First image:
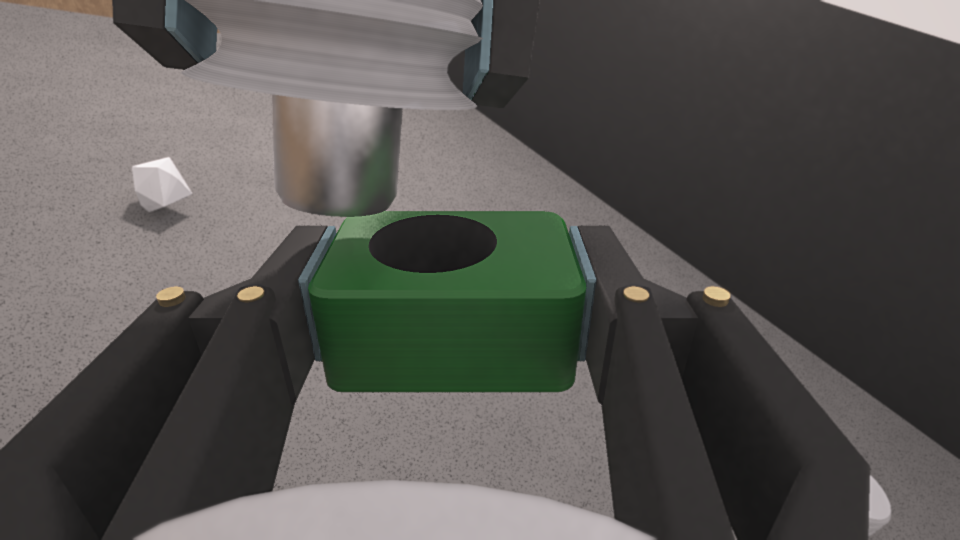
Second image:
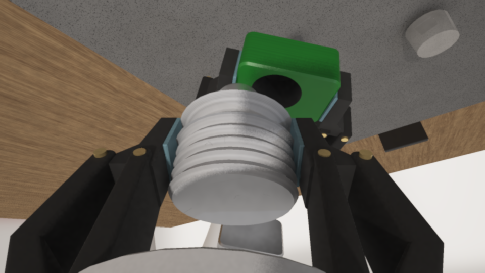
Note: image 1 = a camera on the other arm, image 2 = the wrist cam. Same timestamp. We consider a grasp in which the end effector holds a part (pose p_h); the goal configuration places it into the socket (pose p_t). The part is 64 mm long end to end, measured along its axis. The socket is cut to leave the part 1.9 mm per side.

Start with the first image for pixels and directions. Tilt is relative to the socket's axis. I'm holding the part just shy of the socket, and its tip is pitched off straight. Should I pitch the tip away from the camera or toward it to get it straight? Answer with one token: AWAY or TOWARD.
AWAY
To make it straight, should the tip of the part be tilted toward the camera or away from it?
The tip should be tilted 6° away from the camera.
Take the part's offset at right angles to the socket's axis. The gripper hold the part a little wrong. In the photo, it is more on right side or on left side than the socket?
Left side
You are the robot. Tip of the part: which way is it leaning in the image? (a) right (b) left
b
